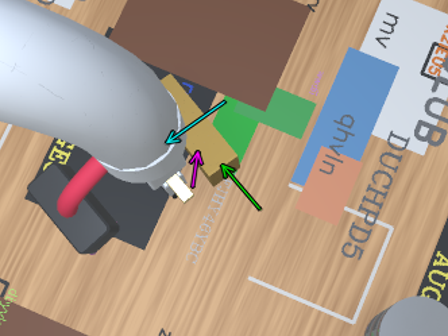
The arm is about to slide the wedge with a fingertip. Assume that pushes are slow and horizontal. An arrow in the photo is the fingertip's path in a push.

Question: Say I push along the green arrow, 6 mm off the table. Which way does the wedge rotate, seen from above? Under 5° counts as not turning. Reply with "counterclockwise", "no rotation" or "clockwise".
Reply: no rotation
